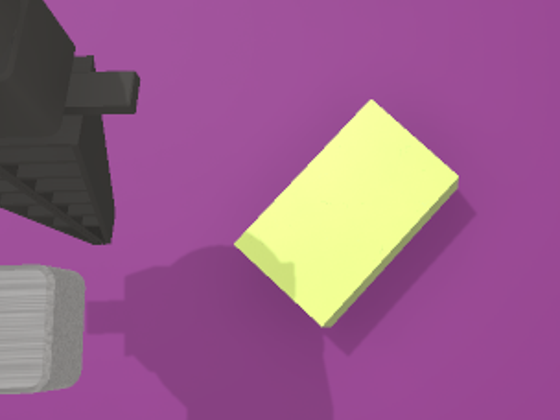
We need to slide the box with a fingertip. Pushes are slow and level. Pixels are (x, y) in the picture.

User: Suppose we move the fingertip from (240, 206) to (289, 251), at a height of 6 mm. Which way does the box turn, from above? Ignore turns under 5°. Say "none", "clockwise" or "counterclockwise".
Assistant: counterclockwise
